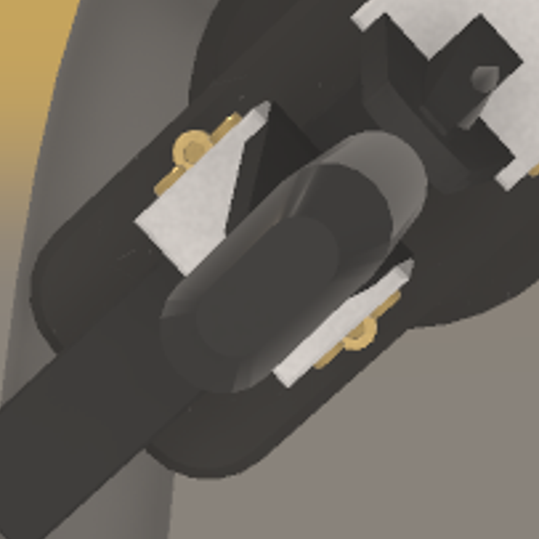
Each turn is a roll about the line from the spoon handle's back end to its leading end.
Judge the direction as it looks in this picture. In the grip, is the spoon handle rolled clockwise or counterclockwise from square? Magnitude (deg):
Counterclockwise, 2°
